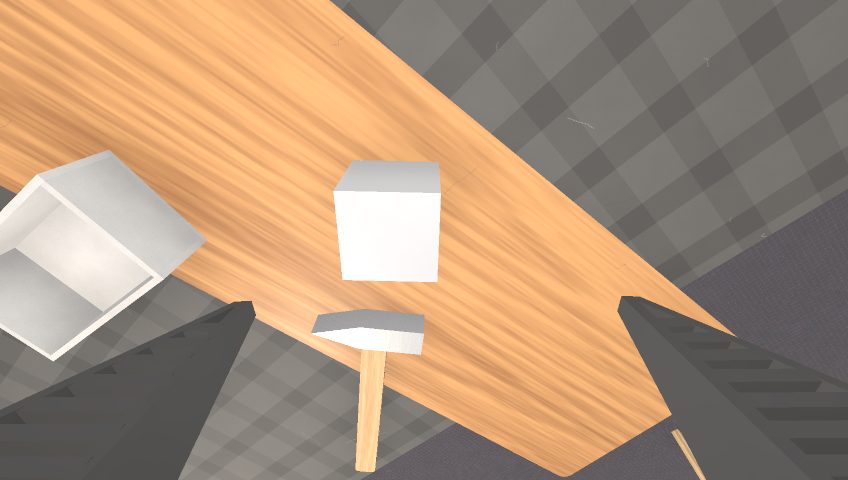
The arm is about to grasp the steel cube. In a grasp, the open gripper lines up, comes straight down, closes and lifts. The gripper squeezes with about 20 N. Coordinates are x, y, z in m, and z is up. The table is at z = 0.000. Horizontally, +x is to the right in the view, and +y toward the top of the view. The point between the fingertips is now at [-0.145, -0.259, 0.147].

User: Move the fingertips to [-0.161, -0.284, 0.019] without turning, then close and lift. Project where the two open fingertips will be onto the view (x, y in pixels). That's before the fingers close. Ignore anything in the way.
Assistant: [324, 205] and [485, 202]

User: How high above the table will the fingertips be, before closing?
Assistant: 0.019 m

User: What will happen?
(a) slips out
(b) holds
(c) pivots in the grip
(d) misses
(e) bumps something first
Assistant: b

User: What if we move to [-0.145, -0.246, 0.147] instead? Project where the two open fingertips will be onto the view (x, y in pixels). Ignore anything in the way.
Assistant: [241, 270] and [633, 264]

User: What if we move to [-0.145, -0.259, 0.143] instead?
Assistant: [259, 300] and [613, 295]

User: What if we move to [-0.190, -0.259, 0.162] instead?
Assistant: [33, 349] and [449, 345]

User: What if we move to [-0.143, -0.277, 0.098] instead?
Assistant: [317, 267] and [558, 264]

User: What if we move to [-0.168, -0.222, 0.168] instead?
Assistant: [21, 216] and [596, 205]

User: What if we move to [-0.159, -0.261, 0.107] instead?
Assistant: [263, 244] and [529, 239]

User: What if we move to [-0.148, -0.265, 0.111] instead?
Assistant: [288, 258] and [560, 254]

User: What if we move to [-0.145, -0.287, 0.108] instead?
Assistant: [310, 303] and [556, 300]
